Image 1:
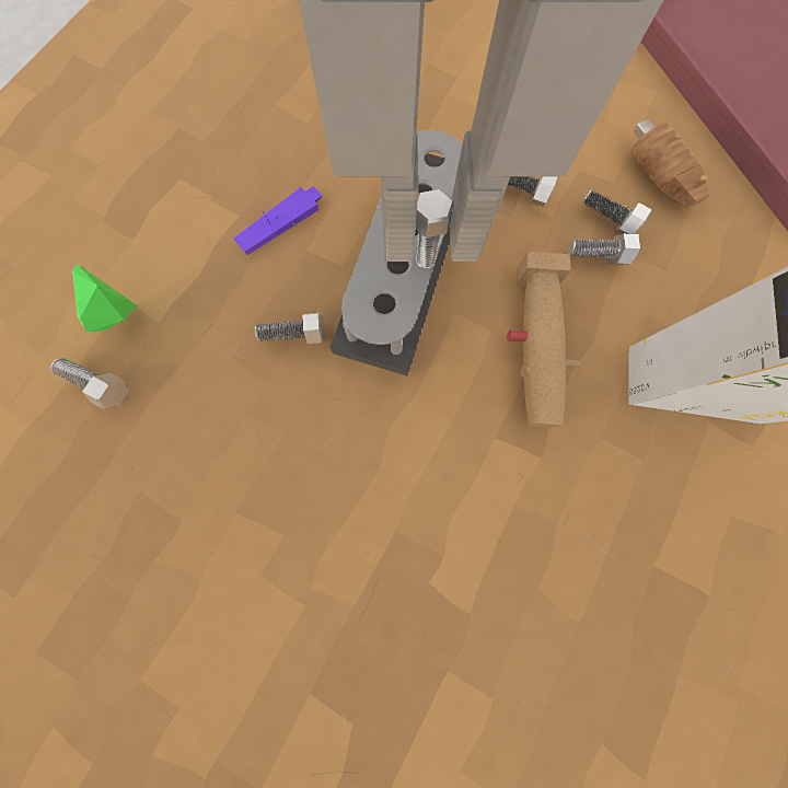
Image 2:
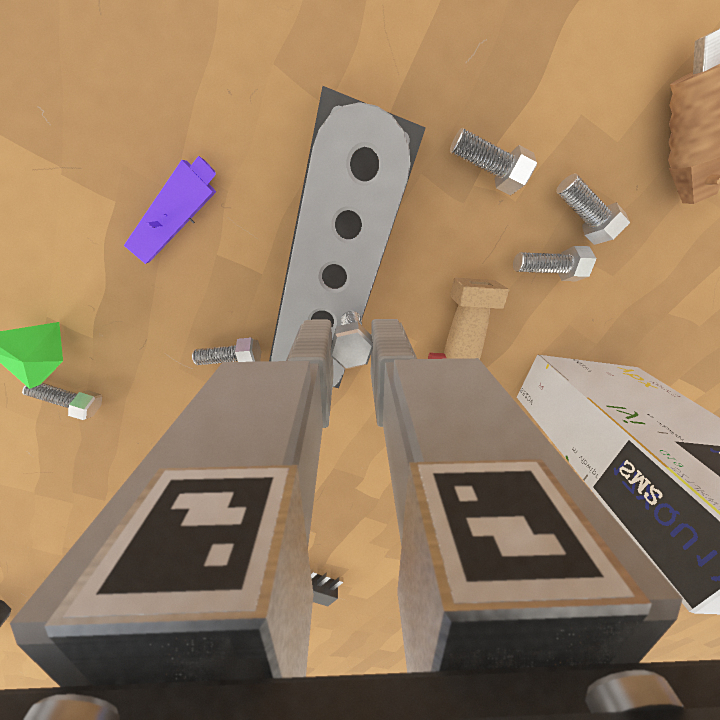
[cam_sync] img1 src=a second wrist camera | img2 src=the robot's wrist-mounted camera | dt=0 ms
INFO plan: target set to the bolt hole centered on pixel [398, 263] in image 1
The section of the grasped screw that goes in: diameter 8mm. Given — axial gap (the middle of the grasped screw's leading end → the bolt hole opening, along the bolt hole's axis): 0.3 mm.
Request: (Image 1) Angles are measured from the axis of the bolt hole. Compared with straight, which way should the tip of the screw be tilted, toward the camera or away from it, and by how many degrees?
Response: Away from the camera, 3°
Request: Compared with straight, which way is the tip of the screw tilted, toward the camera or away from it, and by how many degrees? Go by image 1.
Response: Toward the camera, 3°
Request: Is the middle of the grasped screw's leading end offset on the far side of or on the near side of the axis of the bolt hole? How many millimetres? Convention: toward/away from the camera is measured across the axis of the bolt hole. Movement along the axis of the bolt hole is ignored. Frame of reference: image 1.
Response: Far side, 1.9 mm
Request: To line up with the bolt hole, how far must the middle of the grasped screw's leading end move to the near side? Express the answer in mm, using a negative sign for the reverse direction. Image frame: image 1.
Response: 1.9
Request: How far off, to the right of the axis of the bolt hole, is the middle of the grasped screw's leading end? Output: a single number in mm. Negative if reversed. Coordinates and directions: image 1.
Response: 11.2
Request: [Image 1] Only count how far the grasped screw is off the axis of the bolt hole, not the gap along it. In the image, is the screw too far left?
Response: No
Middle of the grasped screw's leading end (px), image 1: (425, 260)
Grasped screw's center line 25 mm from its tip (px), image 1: (432, 213)
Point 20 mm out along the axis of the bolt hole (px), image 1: (398, 229)
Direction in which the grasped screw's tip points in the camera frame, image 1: [0.00, 0.26, 0.97]
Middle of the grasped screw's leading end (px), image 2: (351, 319)
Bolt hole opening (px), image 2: (322, 322)
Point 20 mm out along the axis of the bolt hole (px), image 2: (317, 344)
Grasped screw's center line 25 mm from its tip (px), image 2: (351, 345)
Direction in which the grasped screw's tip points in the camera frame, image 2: [-0.03, -0.44, 0.90]
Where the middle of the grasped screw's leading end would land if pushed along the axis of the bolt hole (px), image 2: (351, 319)
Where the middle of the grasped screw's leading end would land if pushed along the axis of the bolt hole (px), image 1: (425, 261)
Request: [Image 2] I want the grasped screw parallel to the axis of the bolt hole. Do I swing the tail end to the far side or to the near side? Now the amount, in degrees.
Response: Far side, 3 degrees
